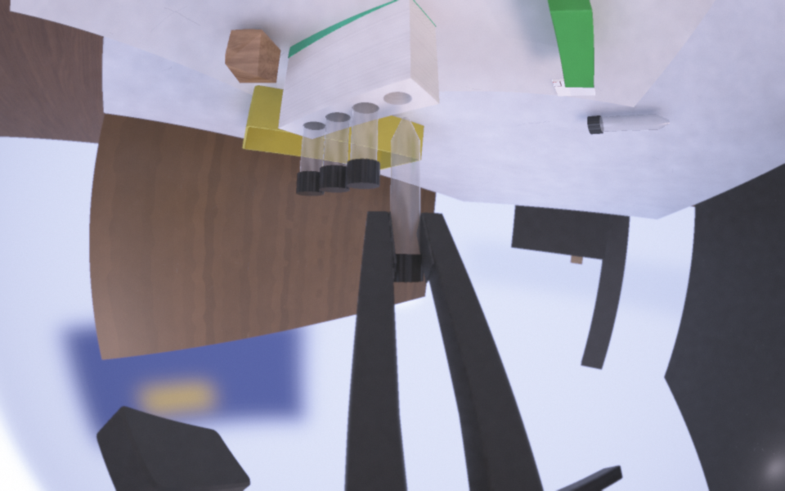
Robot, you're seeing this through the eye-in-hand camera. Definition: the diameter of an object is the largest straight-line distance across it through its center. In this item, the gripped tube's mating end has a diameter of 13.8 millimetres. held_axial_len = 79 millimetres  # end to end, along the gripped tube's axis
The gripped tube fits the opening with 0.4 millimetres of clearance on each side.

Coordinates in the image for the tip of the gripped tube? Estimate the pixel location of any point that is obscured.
(405, 118)
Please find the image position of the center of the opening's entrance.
(397, 98)
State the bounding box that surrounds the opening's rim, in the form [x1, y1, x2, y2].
[383, 91, 412, 104]
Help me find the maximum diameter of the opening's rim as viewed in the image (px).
29 px
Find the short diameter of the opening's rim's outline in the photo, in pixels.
13 px
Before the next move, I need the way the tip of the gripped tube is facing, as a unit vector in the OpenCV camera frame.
[0.01, -1.00, 0.04]
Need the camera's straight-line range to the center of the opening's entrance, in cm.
15.5 cm
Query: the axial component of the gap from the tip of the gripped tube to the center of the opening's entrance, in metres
0.0111 m
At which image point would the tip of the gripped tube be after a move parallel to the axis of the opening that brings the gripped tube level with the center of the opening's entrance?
(405, 99)
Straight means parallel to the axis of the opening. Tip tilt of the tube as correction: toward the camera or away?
As correction, the tip should be tilted 3° toward the camera.
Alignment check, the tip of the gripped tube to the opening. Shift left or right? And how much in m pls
Left, 0.0040 m
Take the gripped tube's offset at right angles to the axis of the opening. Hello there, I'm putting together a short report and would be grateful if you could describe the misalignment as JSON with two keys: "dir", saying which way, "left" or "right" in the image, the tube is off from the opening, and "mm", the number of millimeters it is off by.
{"dir": "right", "mm": 4.0}
